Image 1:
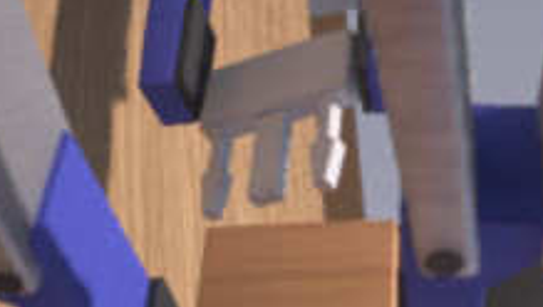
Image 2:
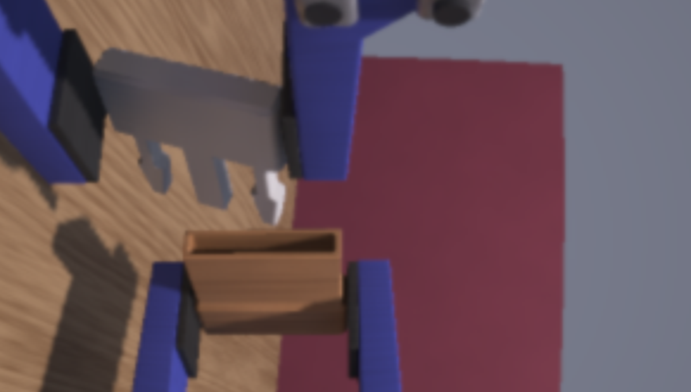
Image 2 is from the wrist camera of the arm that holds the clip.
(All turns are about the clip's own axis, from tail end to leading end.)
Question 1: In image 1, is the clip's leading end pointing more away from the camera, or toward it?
toward
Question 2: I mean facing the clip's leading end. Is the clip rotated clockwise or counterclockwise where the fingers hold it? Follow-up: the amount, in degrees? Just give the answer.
counterclockwise, 18°
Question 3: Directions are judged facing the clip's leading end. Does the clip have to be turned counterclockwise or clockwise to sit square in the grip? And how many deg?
clockwise, 18°
